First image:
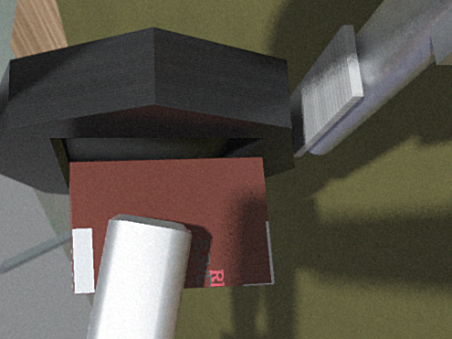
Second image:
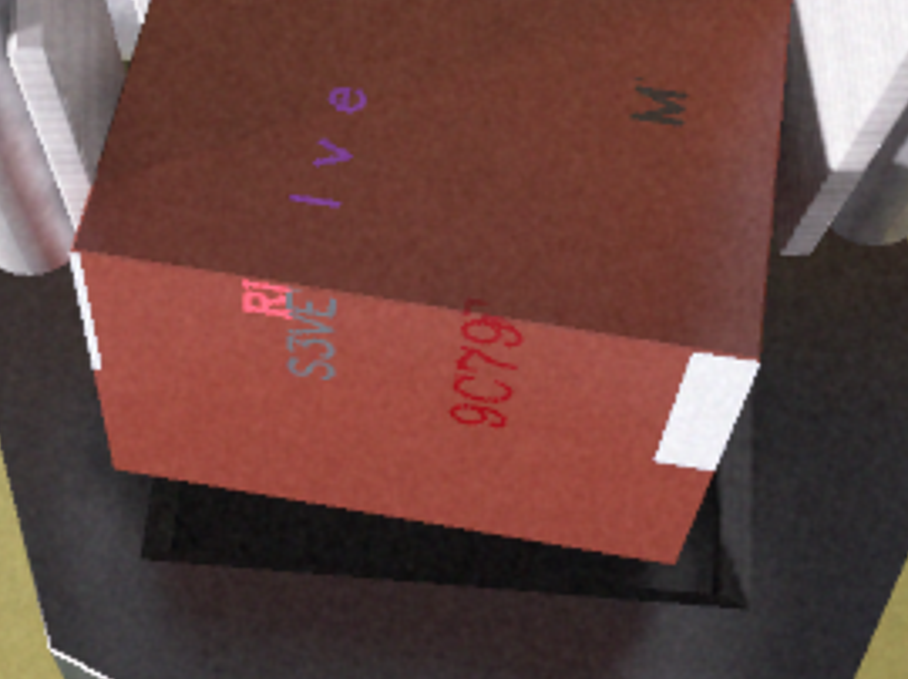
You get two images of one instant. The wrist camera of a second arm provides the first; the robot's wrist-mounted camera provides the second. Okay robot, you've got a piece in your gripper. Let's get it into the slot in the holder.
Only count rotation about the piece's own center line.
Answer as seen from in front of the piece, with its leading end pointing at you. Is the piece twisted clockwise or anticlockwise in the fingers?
Anticlockwise
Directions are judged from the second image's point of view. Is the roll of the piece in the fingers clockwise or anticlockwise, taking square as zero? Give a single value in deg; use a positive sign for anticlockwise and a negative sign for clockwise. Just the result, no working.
-12
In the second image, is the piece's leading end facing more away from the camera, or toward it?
Away
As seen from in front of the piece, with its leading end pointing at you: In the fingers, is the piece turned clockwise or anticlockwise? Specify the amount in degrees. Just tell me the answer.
12° anticlockwise
